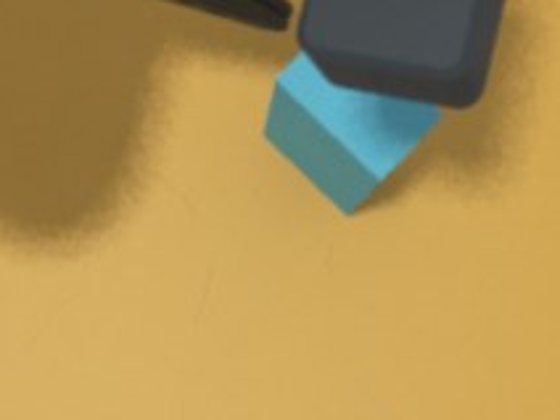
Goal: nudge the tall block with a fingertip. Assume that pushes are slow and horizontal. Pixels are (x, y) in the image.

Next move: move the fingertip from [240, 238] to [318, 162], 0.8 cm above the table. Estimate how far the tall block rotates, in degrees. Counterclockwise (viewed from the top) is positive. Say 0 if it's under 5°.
0
